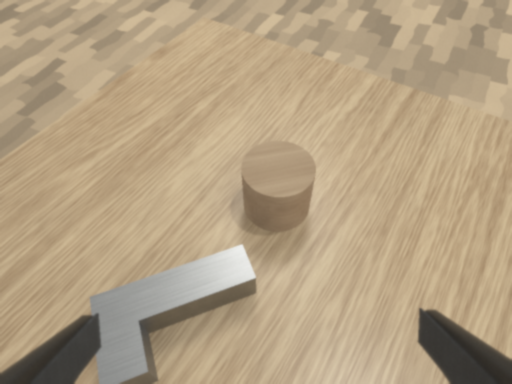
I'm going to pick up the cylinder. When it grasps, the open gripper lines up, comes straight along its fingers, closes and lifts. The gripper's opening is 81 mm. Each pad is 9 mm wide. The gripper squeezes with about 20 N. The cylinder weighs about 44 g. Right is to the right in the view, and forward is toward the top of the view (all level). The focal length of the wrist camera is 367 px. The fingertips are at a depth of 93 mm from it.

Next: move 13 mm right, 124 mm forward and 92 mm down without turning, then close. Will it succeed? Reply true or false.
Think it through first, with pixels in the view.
Open fingertips: [216, 179] and [339, 177]
Their height above the table: 31 mm
Way in: clear.
The fingers overlap it by 17 mm from their tips.
Width at the pads: 47 mm
Once gripped, the pads press on it head-on.
Weight: about 44 g
Center of mass: [277, 186]
The pads can hold that.
Answer: true

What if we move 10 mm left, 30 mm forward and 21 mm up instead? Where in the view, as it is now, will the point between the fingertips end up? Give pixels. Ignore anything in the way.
[218, 186]

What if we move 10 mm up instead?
[258, 313]
